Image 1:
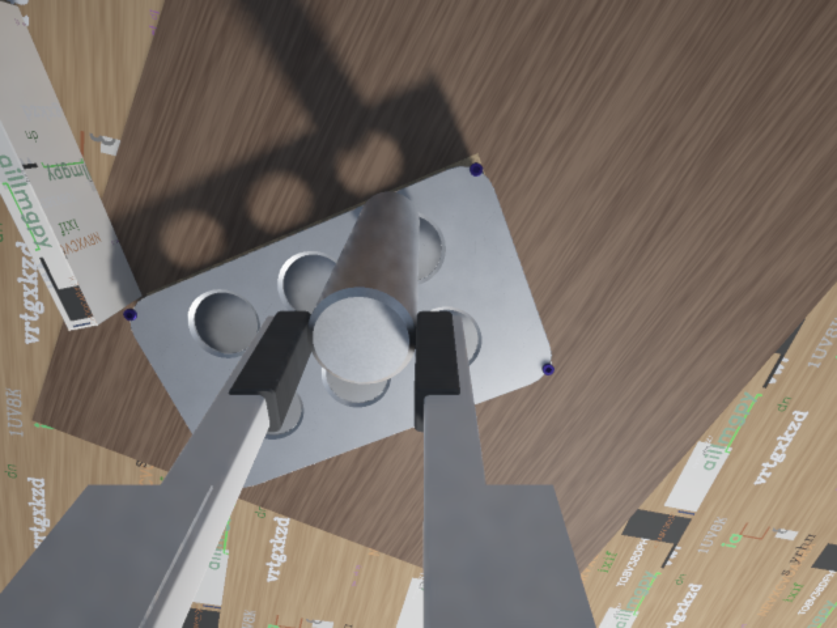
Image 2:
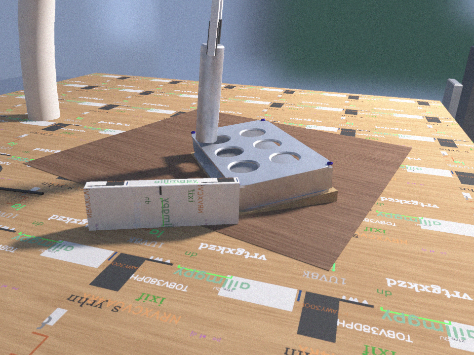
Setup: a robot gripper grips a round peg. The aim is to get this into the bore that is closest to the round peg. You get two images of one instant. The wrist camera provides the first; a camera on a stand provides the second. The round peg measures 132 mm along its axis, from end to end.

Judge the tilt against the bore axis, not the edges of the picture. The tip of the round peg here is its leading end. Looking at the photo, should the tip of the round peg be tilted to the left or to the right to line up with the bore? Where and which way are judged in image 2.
To the right.
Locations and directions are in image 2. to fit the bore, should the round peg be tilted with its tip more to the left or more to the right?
right
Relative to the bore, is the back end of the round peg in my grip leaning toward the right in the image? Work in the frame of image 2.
Yes
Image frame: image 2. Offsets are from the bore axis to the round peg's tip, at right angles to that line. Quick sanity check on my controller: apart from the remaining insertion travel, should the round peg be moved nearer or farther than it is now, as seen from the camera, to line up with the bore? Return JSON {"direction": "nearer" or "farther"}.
{"direction": "farther"}
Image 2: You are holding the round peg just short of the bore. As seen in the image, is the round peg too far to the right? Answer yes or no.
No
